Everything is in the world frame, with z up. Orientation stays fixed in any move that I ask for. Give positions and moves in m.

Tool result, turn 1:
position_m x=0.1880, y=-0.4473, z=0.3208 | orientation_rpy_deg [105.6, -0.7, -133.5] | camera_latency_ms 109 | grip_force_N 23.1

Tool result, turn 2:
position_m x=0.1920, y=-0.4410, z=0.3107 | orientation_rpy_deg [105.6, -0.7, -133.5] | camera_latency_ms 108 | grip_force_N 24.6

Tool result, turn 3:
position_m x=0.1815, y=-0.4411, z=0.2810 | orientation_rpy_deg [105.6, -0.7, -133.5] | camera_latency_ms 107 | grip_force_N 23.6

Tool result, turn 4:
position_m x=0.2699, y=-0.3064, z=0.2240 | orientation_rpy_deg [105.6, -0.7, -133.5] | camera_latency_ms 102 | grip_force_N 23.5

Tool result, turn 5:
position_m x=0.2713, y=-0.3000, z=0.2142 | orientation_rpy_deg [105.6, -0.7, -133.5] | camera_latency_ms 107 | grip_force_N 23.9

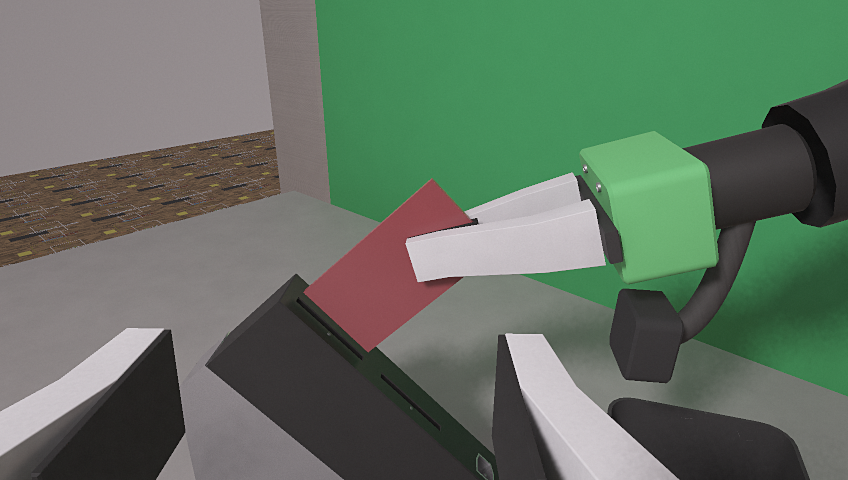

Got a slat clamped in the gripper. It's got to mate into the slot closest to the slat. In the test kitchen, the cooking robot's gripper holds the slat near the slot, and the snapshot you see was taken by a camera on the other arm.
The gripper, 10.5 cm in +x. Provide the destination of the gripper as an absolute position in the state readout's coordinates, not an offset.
x=0.3763, y=-0.3000, z=0.2142
